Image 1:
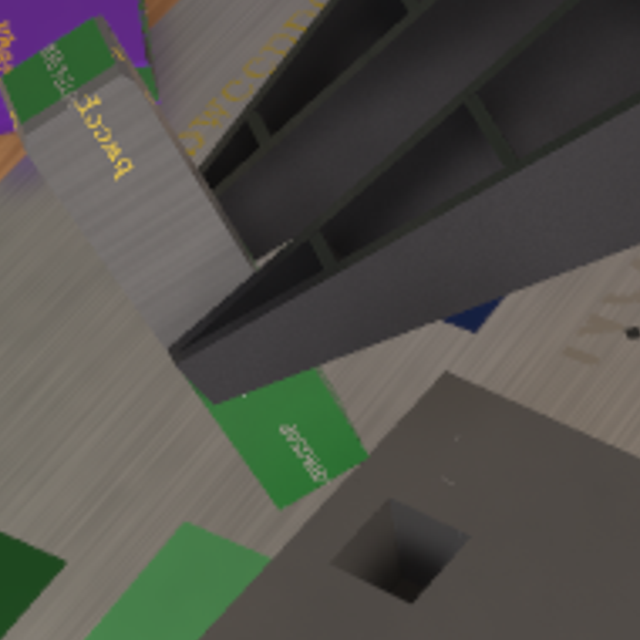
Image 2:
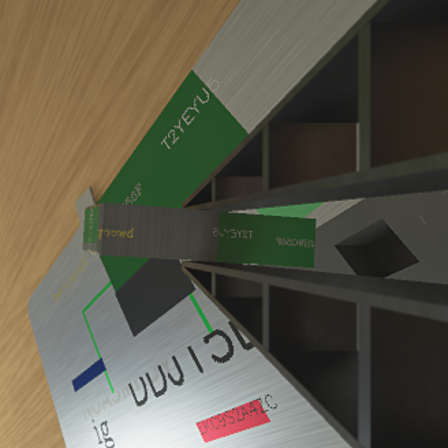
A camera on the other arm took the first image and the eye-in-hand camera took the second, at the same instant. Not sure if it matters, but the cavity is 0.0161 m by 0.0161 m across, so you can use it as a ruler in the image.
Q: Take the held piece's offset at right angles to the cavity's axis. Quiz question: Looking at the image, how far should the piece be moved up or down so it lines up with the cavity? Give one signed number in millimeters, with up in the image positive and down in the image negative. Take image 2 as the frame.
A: -3.6 mm
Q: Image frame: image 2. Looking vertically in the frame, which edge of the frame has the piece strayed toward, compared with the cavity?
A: The top edge
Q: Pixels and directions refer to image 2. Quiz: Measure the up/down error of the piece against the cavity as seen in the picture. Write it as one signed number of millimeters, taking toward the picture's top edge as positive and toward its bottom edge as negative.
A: +3.6 mm
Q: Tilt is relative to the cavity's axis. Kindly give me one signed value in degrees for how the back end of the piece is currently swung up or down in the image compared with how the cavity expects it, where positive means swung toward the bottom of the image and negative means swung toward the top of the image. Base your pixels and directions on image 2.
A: -4°
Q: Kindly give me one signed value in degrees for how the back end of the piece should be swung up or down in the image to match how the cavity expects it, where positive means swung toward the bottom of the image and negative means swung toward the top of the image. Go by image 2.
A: +4°
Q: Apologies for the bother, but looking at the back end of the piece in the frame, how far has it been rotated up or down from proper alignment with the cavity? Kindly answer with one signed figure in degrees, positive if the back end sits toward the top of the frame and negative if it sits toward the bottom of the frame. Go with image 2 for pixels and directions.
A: +4°
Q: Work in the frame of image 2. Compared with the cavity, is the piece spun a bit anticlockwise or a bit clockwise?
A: clockwise
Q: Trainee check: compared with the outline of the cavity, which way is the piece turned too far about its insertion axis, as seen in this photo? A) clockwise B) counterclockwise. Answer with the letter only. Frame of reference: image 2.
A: A
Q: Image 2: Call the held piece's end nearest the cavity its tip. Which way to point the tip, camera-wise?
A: Away from the camera.
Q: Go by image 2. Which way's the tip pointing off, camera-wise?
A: Toward the camera.
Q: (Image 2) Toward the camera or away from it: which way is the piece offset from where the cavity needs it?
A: Away
